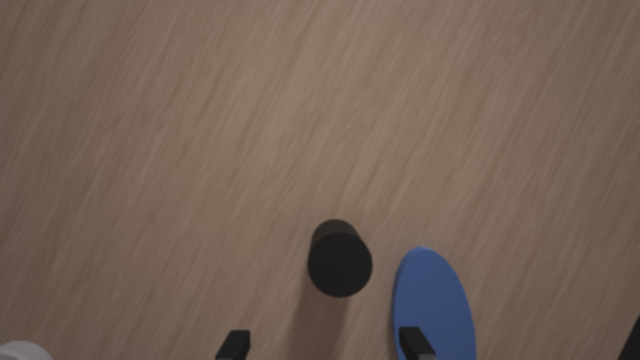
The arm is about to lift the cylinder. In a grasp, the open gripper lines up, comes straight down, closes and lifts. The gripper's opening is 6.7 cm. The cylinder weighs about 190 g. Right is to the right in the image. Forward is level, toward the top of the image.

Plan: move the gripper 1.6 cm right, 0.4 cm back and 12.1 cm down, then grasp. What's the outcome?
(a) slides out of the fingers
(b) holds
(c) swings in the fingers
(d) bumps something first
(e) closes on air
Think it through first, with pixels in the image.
Open fingertips: [303, 264] and [378, 263]
Their height above the table: 7.6 cm
Way in: clear.
The fingers overlap it by 0.5 cm from their tips.
Width at the pads: 5.6 cm
Once gripped, the pads press on it head-on.
Weight: about 190 g
Center of mass: [337, 252], 0.1 cm horizontally from the middle of where it's gripped
The pads can hold that.
Answer: b

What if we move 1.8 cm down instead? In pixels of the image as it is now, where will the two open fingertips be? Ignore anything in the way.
[259, 318] and [388, 316]

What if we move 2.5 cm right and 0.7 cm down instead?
[307, 330] and [447, 327]
